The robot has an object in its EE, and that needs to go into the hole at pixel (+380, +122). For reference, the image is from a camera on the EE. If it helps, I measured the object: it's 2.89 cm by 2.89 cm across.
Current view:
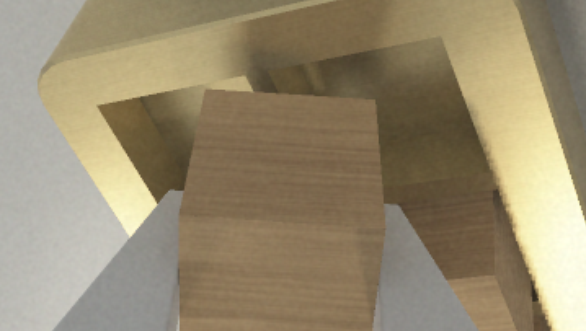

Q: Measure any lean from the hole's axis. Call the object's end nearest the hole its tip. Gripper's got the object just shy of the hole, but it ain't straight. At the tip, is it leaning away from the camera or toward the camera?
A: Away
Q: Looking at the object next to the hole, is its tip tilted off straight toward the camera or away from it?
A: Its tip is tilted off away from the camera.
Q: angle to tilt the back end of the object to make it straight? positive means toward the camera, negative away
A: -6°
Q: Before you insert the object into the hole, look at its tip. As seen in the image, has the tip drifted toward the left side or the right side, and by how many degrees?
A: The left side, 7 degrees
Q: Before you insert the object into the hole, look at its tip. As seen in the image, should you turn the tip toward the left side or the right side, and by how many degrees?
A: The right side, 7 degrees
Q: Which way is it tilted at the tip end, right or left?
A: left
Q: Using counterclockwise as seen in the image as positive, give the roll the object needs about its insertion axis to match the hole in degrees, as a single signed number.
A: 24
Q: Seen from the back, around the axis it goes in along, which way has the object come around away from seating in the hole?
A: Clockwise
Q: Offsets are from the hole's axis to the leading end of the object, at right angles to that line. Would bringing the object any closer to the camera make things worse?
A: No
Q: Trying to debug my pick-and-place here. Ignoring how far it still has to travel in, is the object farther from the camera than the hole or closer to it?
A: Farther
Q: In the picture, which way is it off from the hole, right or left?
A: left
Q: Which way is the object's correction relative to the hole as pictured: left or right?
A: Right
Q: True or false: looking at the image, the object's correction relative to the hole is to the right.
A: True
